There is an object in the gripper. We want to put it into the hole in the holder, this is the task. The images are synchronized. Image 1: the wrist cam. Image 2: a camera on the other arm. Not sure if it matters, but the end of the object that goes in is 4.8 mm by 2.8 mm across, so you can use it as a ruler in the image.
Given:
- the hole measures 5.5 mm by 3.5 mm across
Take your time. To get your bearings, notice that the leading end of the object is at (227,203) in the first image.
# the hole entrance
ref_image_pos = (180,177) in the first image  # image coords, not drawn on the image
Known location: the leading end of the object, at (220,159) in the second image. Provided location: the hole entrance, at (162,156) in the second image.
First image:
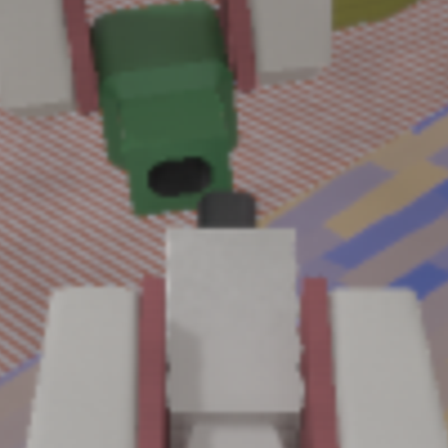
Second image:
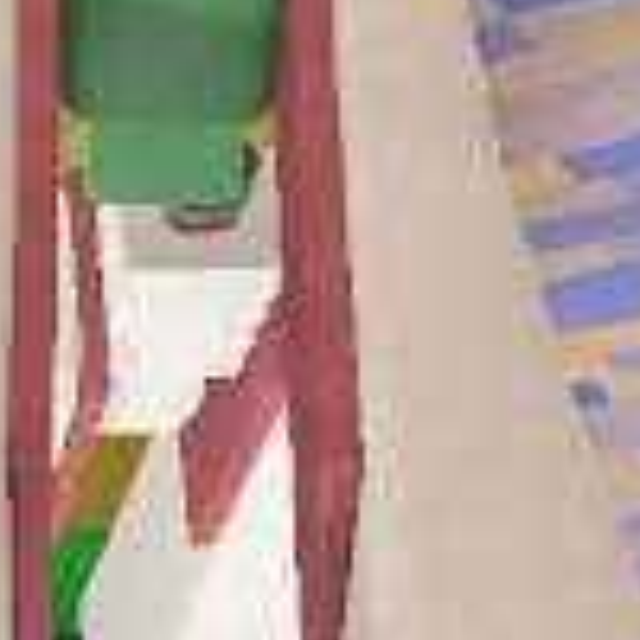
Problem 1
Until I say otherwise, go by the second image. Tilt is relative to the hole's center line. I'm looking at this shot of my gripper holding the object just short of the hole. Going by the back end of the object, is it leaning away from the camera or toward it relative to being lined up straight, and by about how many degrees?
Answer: Away from the camera, 8°
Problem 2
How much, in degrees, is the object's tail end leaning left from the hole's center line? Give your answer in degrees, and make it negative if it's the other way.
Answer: 7
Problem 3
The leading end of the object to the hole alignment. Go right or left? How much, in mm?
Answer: 3 mm left
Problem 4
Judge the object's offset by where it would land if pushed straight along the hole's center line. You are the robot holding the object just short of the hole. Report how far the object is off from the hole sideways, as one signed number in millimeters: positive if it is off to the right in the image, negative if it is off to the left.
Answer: +3 mm
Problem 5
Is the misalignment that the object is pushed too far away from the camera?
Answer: Yes
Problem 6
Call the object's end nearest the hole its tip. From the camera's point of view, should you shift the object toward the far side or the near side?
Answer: The near side
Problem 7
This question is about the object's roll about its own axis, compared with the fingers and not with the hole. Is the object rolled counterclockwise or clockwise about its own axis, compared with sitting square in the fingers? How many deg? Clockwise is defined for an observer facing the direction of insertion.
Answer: 0 deg
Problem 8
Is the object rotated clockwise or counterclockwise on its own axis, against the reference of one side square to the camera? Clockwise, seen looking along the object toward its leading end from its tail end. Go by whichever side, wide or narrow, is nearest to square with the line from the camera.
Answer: clockwise
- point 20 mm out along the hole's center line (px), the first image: (205,314)
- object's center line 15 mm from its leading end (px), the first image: (230,332)
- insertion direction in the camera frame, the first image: [-0.07, -0.59, 0.80]
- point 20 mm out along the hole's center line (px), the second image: (153,334)
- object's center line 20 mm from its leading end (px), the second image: (172,289)
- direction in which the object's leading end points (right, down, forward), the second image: [0.09, -0.43, -0.90]
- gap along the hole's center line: 3 mm
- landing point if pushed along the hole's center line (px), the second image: (222,134)
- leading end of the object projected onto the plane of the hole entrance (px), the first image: (224,187)
